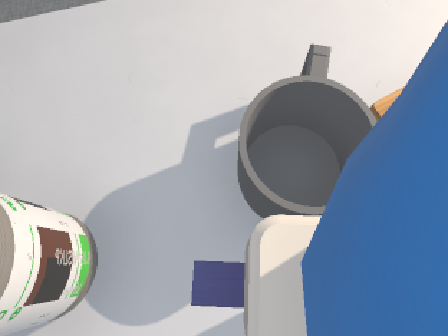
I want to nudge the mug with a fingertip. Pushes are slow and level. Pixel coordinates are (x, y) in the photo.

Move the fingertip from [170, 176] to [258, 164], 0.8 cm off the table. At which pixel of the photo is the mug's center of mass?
[299, 151]

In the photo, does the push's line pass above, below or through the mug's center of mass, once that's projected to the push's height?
Through it

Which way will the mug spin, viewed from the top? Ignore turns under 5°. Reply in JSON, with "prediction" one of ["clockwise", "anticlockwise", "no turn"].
{"prediction": "no turn"}
